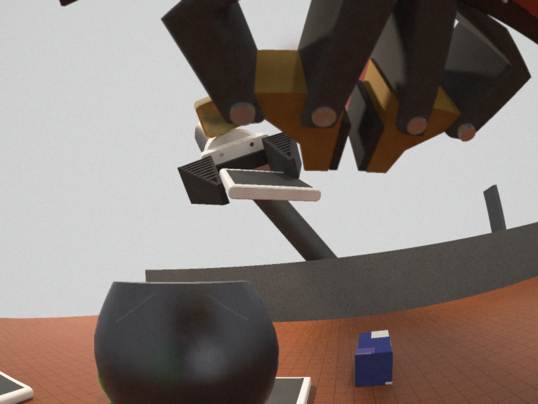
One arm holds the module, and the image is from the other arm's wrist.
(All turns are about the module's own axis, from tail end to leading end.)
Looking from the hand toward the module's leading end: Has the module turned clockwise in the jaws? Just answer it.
No
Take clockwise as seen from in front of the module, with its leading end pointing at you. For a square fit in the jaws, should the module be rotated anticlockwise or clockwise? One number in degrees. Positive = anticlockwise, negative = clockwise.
23
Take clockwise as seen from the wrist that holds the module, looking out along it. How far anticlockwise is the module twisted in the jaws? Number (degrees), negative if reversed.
23
